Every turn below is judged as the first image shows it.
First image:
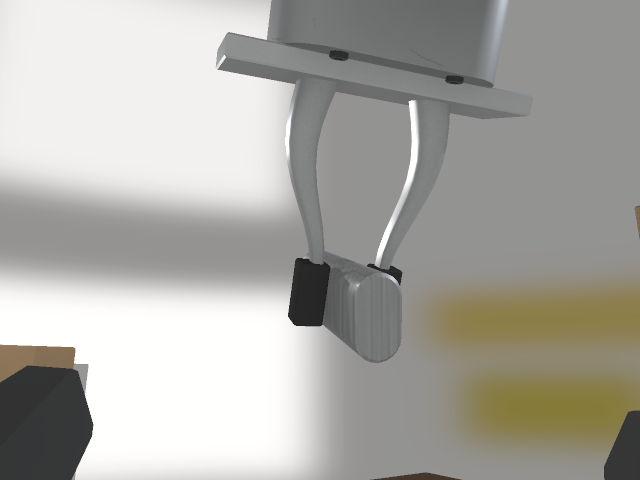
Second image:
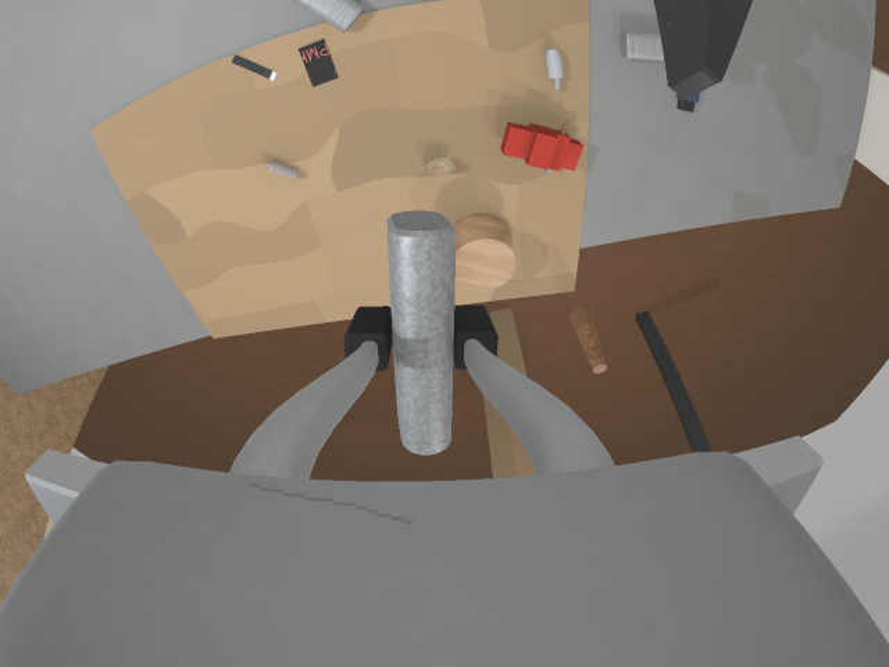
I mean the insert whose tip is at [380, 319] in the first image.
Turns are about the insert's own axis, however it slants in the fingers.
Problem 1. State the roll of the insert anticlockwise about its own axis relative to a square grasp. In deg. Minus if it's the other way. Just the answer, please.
7.5
